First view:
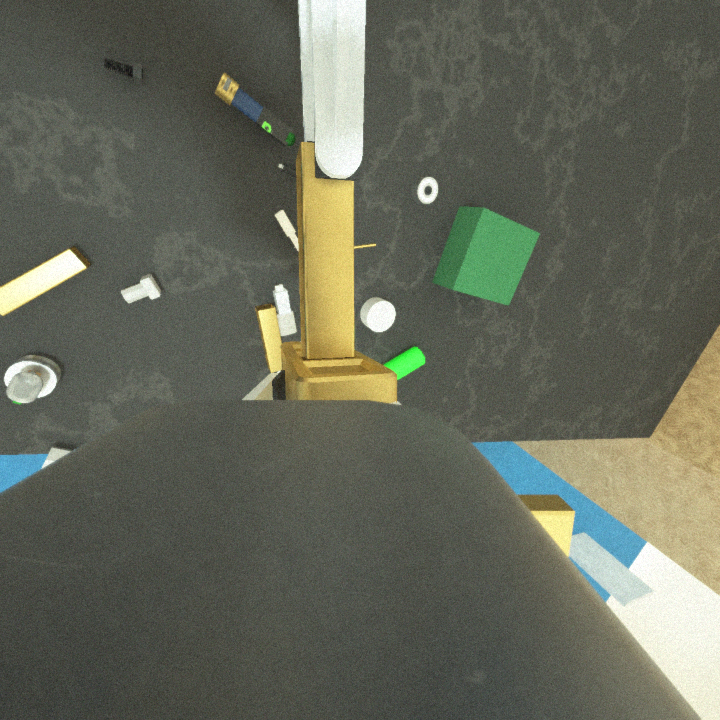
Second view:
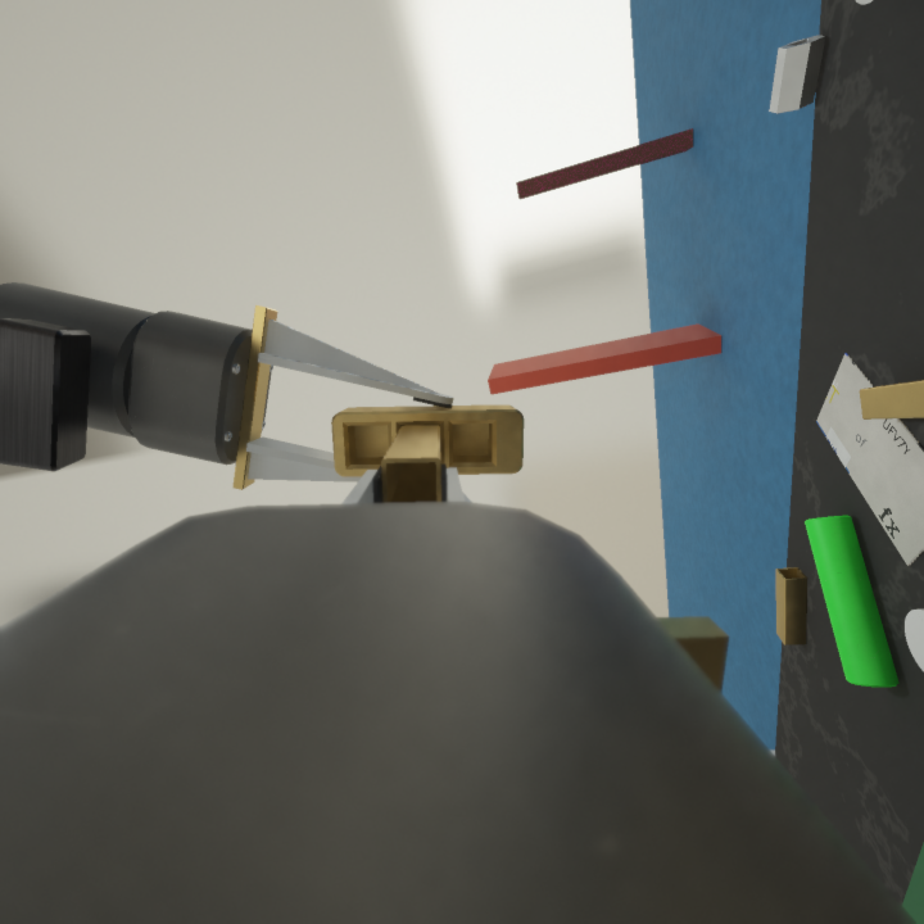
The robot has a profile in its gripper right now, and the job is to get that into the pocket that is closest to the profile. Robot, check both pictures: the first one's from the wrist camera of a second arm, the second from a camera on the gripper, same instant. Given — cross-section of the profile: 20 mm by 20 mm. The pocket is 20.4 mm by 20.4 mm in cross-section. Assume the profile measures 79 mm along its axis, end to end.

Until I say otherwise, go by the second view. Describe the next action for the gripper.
It's lined up and straight, so push it straight in.
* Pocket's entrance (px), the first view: (326, 354)
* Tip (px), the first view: (326, 354)
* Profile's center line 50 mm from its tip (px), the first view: (324, 232)
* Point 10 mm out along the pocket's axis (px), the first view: (326, 331)
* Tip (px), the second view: (420, 444)
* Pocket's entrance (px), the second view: (420, 444)
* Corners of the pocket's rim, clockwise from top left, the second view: (399, 425), (440, 424), (440, 463), (401, 464)
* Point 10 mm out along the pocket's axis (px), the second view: (419, 448)
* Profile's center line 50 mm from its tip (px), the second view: (415, 467)
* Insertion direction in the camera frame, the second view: [-0.02, -0.22, 0.98]
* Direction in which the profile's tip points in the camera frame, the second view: [-0.02, -0.22, 0.98]
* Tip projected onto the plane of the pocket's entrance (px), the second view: (420, 444)
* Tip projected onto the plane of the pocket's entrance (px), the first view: (326, 354)
